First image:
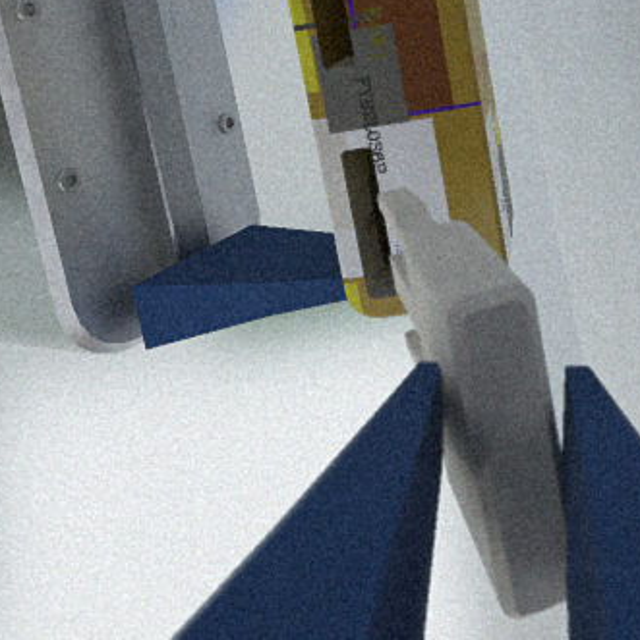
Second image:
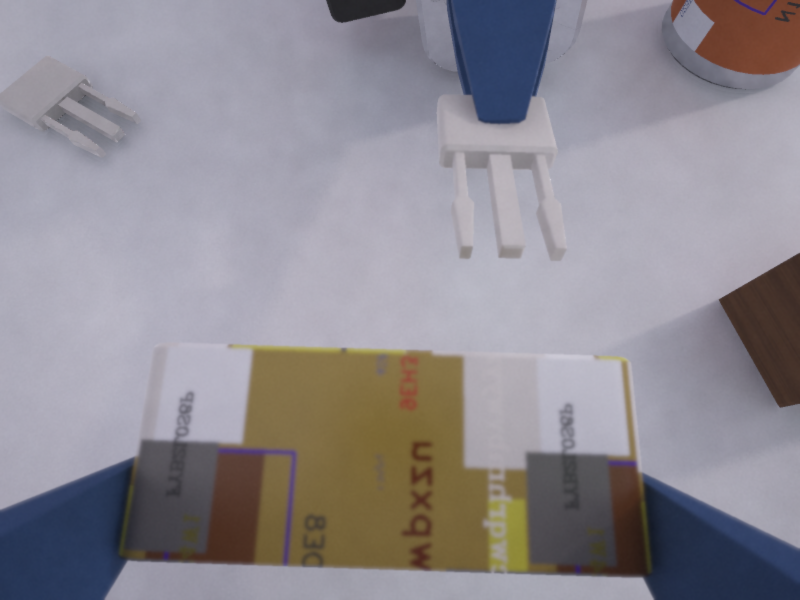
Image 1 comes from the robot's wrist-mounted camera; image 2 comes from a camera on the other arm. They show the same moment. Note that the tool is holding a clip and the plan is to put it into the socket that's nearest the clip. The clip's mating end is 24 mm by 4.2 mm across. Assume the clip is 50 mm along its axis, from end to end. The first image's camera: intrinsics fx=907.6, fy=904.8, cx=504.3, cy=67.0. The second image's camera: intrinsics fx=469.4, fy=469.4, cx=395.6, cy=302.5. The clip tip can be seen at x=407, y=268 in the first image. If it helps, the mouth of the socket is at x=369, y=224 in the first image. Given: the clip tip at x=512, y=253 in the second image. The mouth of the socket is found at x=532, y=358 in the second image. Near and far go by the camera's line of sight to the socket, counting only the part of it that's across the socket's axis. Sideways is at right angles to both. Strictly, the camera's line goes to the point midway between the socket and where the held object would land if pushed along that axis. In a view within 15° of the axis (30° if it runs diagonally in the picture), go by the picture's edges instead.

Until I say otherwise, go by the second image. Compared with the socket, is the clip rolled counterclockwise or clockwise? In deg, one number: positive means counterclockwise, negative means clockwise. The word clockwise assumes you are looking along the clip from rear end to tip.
0
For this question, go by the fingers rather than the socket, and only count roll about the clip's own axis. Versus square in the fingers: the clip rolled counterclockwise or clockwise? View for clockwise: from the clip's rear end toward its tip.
counterclockwise
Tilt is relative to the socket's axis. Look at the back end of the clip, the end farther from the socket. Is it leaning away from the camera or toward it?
Away
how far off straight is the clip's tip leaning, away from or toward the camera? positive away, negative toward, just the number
-17°
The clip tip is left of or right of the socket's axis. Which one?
left
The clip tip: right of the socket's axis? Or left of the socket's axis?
left
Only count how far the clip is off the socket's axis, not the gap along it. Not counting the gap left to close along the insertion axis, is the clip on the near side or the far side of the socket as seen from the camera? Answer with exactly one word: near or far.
far
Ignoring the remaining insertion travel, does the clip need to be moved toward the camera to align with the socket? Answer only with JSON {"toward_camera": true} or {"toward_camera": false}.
{"toward_camera": true}
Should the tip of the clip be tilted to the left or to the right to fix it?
The tip should be tilted to the left.
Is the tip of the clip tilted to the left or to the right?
The tip is tilted to the right.
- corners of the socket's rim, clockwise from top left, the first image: x=339, y=151, x=371, y=146, x=399, y=295, x=368, y=300
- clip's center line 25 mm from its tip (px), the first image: x=449, y=339
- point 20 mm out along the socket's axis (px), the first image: x=344, y=272
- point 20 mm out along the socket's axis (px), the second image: x=527, y=251
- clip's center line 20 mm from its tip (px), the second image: x=501, y=185
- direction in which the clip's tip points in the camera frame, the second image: [-0.02, 0.84, -0.55]
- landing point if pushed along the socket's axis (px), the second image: x=516, y=365
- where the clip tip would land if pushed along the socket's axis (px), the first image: x=427, y=212
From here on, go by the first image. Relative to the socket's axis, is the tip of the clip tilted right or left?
left
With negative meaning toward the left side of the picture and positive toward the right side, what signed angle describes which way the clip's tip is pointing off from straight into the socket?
-15°
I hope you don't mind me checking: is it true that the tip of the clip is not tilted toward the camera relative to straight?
Yes
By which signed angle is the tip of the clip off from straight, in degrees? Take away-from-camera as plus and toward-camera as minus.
+11°
